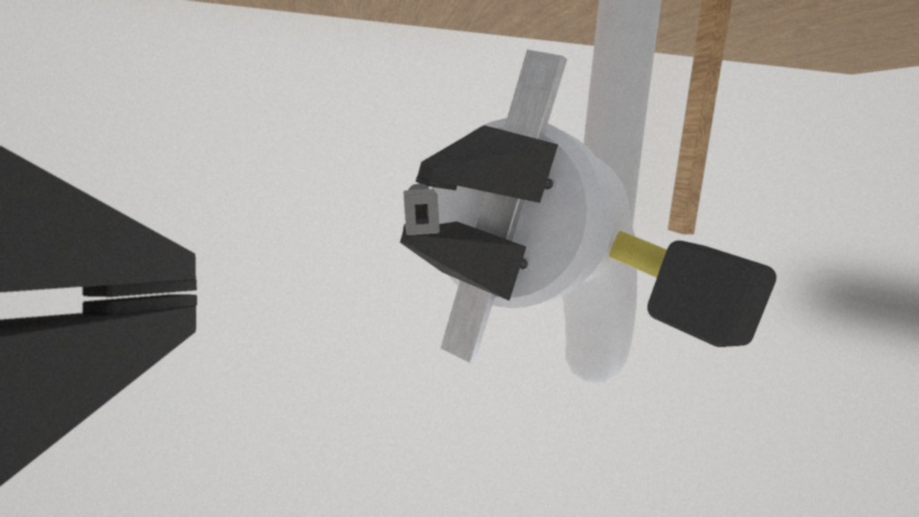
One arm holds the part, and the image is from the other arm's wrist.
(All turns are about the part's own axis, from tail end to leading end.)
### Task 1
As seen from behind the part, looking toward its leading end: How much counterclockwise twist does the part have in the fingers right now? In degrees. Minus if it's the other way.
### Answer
-18

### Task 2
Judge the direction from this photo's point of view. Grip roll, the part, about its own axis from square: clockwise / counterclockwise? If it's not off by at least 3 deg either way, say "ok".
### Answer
Counterclockwise
